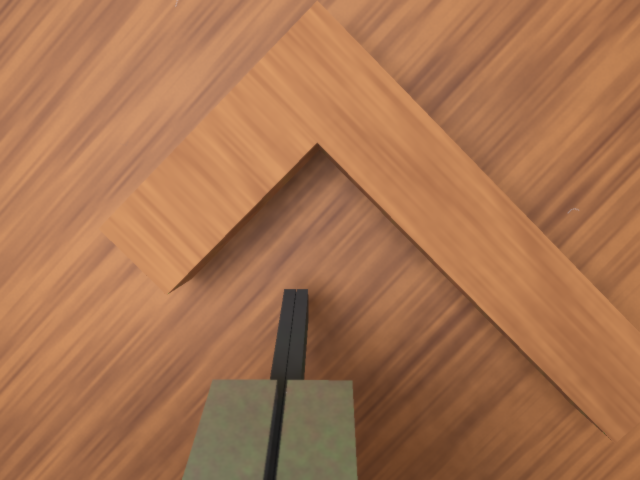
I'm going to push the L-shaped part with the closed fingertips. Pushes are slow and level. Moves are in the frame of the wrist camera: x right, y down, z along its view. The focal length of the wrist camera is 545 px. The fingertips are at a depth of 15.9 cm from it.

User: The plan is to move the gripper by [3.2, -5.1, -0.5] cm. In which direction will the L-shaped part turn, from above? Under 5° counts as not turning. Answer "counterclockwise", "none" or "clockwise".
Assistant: clockwise

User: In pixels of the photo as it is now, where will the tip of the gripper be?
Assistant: [410, 123]

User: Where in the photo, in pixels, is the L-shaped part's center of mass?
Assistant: [388, 214]

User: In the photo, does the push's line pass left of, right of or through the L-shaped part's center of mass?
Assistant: Left of it

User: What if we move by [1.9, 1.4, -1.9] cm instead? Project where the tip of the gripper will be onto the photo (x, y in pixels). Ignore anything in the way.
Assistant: [367, 364]

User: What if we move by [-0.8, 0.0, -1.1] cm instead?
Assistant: [265, 306]

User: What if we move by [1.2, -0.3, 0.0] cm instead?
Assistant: [339, 292]
